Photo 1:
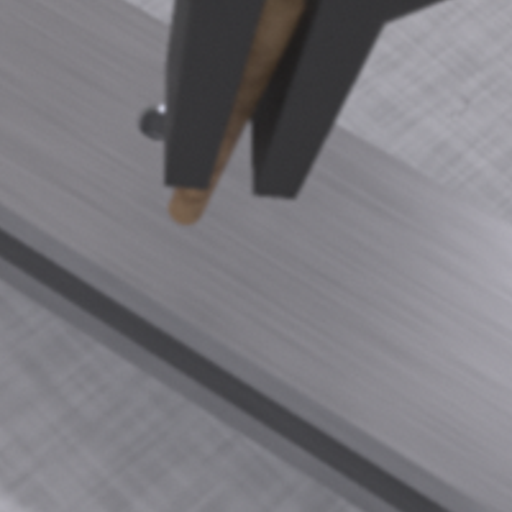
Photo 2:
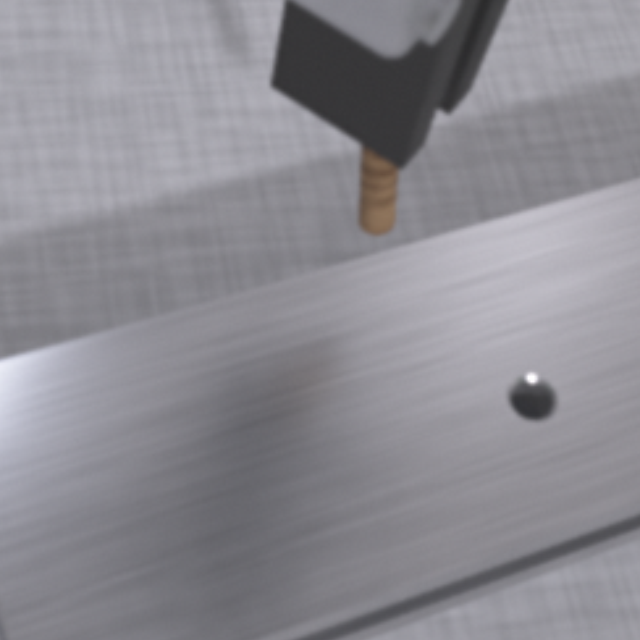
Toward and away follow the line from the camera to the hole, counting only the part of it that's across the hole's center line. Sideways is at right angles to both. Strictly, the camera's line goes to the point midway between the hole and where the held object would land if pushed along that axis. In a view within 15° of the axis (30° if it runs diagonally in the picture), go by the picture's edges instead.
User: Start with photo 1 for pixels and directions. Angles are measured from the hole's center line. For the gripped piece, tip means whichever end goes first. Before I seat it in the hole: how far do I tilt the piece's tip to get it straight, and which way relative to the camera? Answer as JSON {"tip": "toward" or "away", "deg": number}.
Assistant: {"tip": "toward", "deg": 9.9}

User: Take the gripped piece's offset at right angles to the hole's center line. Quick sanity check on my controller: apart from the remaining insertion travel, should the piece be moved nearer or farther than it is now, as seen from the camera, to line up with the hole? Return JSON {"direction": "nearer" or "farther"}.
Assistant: {"direction": "farther"}

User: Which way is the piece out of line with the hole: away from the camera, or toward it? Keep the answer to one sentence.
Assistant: It is out of line toward the camera.

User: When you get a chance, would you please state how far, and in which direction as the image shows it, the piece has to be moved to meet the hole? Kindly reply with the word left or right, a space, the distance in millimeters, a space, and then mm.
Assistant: left 6.6 mm

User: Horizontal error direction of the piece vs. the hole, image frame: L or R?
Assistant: R

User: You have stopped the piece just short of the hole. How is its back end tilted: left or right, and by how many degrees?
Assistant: Right, 3.9°
